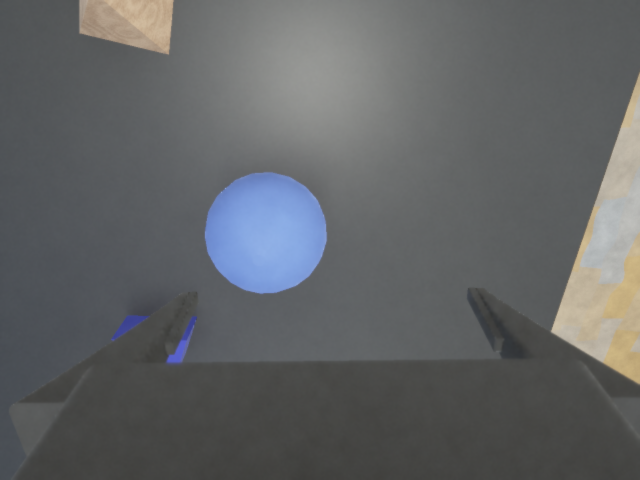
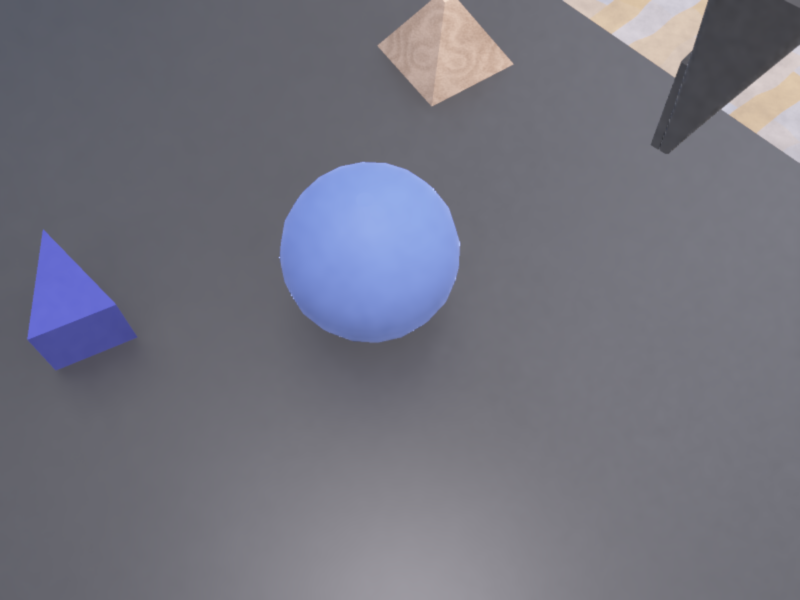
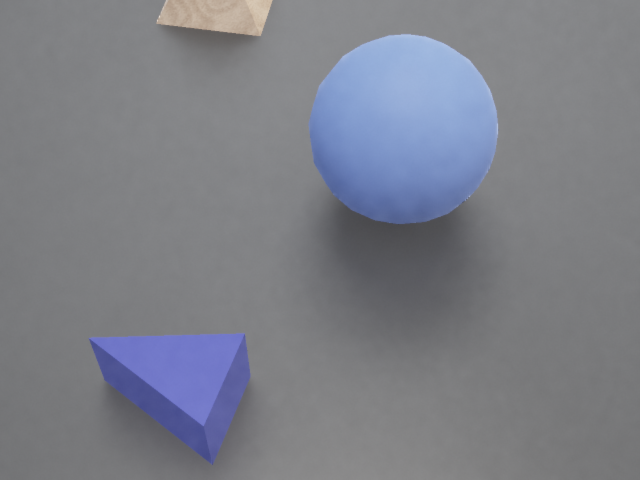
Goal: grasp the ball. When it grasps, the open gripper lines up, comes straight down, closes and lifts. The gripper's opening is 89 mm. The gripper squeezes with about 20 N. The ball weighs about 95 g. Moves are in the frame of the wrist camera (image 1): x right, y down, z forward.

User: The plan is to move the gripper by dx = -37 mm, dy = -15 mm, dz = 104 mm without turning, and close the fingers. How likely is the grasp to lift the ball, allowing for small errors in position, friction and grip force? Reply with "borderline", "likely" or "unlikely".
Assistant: likely

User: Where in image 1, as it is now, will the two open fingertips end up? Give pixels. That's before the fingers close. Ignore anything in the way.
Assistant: [181, 247] and [340, 245]

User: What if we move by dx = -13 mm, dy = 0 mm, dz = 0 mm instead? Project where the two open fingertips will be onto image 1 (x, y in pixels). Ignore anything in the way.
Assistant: [160, 296] and [428, 292]

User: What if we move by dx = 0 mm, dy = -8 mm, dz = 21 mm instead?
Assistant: [212, 268] and [449, 264]

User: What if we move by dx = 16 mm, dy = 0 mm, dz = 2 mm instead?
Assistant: [247, 295] and [513, 292]
